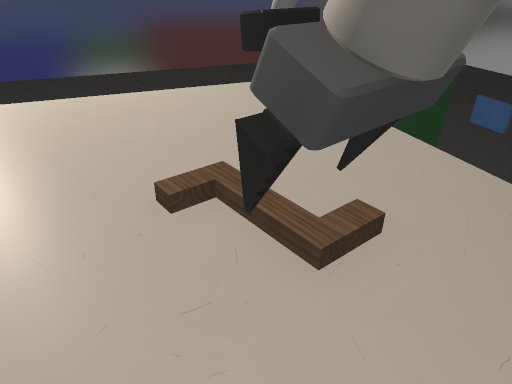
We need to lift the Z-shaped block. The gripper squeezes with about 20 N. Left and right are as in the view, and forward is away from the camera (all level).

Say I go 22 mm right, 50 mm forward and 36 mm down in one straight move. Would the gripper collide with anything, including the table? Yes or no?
Yes
